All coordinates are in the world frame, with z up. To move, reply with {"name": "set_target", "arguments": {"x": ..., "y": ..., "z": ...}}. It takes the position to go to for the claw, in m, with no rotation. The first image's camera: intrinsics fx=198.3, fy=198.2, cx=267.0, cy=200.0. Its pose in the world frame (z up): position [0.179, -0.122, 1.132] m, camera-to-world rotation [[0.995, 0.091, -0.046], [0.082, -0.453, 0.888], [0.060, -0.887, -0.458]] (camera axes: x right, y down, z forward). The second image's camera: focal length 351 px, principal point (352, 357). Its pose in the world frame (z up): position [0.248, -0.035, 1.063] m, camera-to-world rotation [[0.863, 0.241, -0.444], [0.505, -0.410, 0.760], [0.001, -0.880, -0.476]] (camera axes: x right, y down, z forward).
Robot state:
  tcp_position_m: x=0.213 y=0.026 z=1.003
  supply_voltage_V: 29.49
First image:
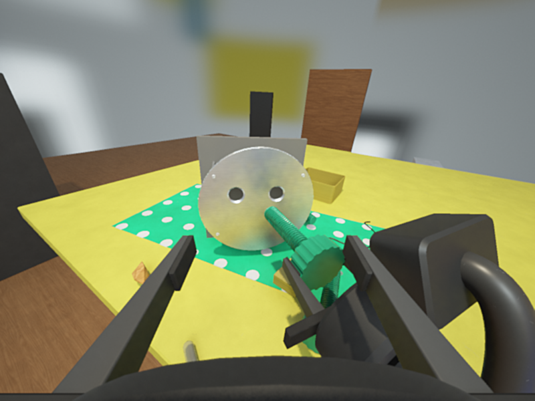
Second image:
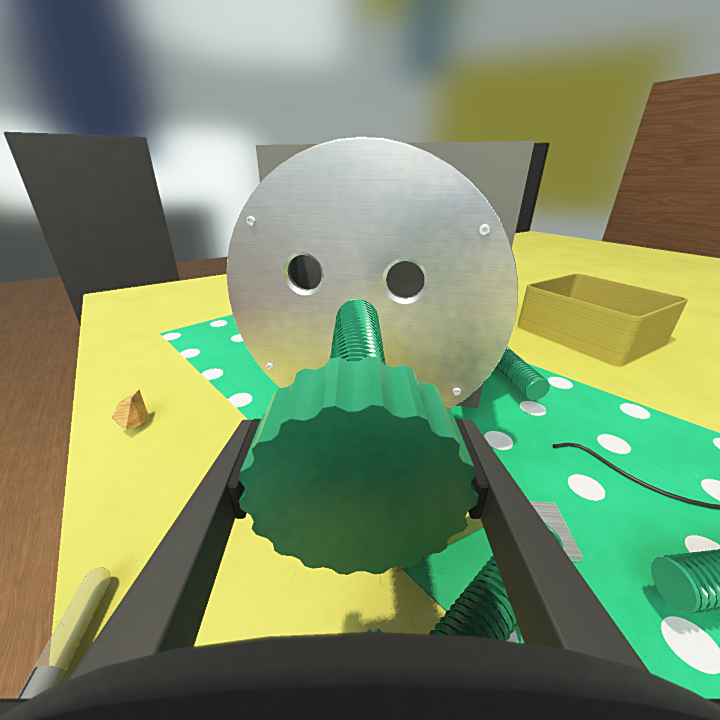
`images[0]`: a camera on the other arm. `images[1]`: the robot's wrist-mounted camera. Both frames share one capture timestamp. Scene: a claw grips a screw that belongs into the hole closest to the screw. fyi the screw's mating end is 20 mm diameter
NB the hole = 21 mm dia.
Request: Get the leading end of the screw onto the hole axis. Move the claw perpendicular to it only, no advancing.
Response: {"name": "set_target", "arguments": {"x": 0.229, "y": 0.031, "z": 1.011}}
